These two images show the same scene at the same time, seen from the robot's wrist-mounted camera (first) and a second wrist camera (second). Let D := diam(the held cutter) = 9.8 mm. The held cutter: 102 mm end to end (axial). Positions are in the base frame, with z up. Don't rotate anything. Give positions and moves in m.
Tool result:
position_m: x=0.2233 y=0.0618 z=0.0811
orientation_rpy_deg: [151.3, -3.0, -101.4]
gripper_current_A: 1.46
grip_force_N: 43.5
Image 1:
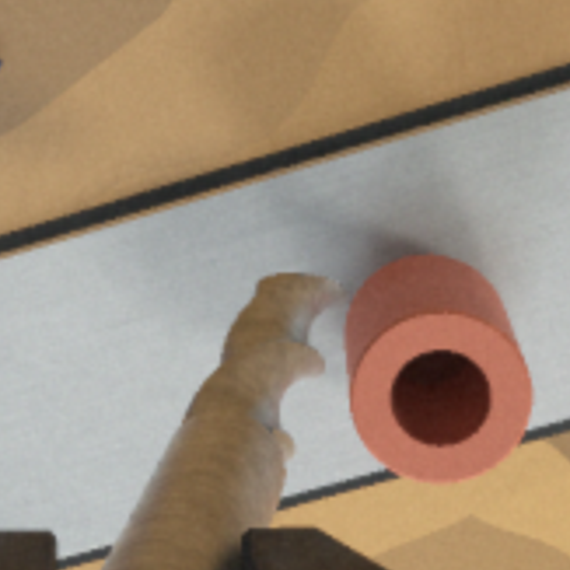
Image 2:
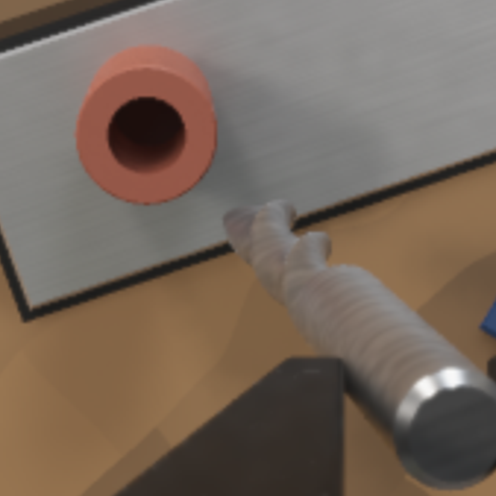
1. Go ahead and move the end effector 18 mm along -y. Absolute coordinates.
x=0.2233 y=0.0438 z=0.0811

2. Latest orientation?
[151.3, -3.0, -101.4]
